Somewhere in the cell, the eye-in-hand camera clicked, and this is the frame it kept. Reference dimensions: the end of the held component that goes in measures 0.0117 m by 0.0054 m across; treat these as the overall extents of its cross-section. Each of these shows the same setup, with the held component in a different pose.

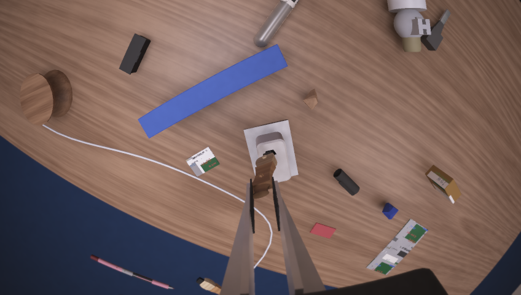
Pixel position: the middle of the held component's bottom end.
(267, 154)

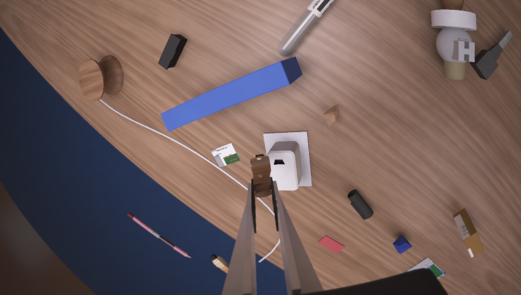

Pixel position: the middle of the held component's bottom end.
(259, 156)
